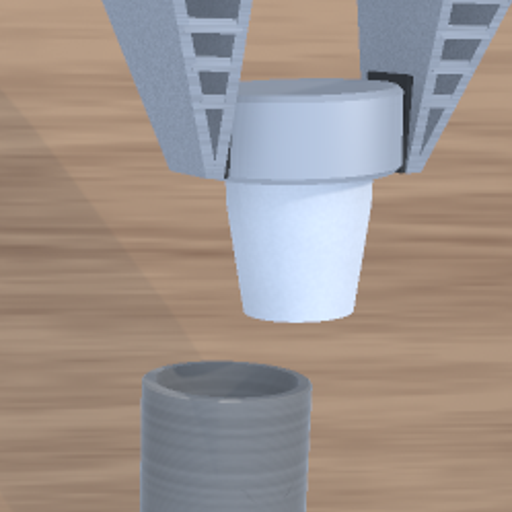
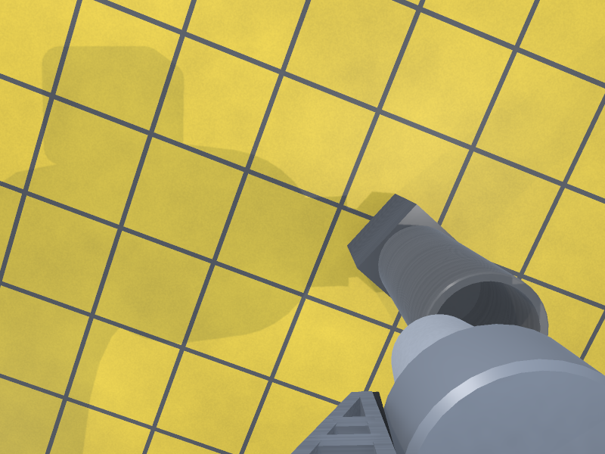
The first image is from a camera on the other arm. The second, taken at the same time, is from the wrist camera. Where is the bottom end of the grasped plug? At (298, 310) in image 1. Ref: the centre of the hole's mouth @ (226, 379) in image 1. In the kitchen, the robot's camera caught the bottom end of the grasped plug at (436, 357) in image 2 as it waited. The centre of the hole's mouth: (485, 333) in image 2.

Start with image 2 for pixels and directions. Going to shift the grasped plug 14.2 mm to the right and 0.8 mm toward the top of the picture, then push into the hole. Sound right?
Not yet. Swing the grasped plug's rear end 3° to the left, pivoting on its leading end. Then make that move, and guide it straight in.
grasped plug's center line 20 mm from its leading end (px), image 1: (298, 191)
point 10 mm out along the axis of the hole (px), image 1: (228, 320)
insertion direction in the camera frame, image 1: [-0.02, 0.95, 0.32]
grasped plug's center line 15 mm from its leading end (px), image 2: (464, 396)
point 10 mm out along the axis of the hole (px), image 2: (504, 352)
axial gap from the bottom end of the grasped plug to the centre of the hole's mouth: 10.6 mm
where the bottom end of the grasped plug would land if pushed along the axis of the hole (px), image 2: (423, 337)
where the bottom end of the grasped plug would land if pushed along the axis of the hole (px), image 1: (295, 370)
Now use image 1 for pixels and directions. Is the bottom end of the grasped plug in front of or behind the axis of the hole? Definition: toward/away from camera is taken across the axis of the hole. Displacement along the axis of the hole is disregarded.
behind
